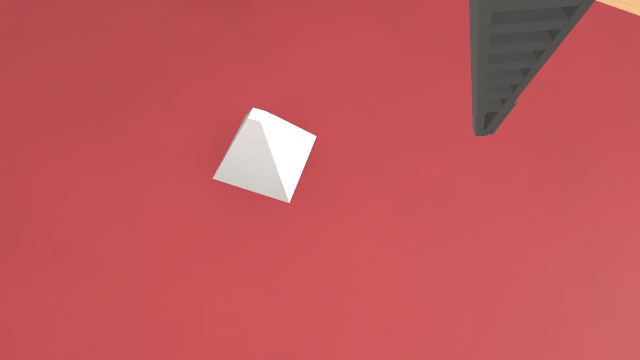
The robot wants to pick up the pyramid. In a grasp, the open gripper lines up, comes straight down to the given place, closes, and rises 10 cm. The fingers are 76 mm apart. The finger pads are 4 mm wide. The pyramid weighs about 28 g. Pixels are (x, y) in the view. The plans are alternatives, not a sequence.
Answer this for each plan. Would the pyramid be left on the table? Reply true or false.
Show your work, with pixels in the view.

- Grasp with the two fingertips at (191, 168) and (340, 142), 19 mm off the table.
Way in: clear.
The fingers overlap it by 13 mm from their tips.
They meet a corner or a slope.
That's too steep for friction to hold.
Answer: true

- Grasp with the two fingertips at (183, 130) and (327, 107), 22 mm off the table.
Way in: clear.
The fingers overlap it by 11 mm from their tips.
They meet a corner or a slope.
That's too steep for friction to hold.
Answer: true
